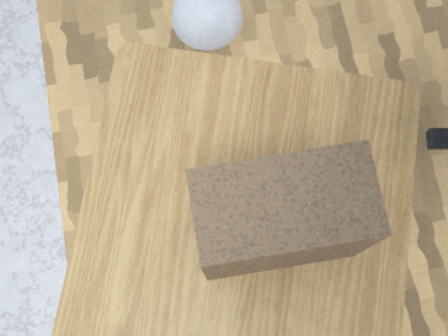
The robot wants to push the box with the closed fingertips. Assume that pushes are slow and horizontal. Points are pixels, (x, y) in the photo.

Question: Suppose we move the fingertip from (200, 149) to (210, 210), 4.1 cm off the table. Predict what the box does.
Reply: It slides, and turns counterclockwise by about 15° (seen from above).
